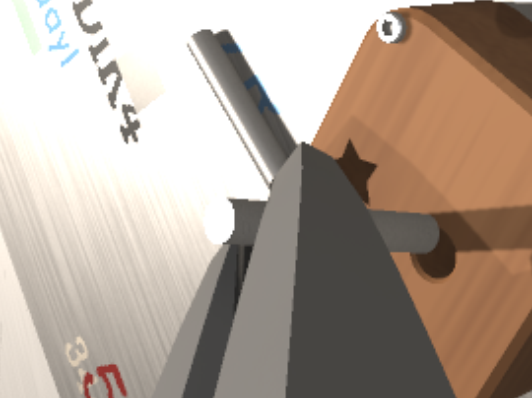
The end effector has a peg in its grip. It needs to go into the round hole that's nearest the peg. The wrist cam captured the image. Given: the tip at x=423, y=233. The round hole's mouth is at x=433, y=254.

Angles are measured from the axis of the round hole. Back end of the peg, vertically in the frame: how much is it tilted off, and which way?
13°, up
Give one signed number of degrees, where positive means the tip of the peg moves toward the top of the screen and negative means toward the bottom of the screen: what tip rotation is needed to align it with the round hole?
13
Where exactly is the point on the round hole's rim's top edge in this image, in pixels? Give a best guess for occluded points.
x=425, y=229
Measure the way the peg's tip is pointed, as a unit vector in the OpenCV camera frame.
[0.70, 0.15, 0.70]
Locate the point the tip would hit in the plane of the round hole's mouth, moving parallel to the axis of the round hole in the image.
x=427, y=232
